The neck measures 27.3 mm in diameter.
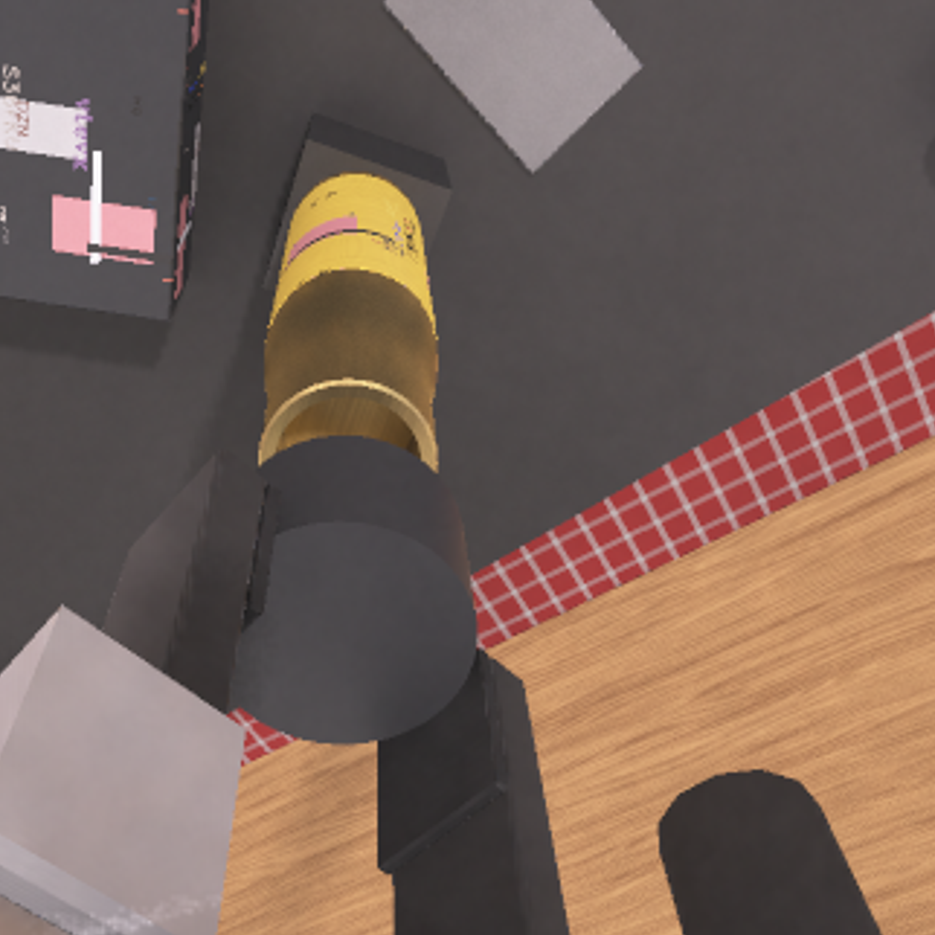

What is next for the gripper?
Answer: It's lined up and straight, so push it straight on.

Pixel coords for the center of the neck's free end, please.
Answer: [347, 466]

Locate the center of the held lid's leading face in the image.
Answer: [343, 544]

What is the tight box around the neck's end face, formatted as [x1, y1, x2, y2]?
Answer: [262, 384, 434, 541]

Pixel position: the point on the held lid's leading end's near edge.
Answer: [346, 434]

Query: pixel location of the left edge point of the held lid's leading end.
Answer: [224, 541]

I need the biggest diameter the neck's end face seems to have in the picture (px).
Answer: 172 px

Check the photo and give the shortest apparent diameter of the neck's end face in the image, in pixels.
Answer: 156 px

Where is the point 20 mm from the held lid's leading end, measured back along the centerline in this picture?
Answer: [340, 628]

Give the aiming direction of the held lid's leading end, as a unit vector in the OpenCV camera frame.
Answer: [0.05, -0.58, 0.81]

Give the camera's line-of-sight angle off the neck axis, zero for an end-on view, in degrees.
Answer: 26 degrees

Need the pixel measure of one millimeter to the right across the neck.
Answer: 6.6

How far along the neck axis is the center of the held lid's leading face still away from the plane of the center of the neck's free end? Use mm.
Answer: 23.1 mm

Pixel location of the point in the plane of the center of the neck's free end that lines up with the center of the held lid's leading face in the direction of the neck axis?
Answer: [345, 467]

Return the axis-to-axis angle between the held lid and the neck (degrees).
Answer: 0 degrees
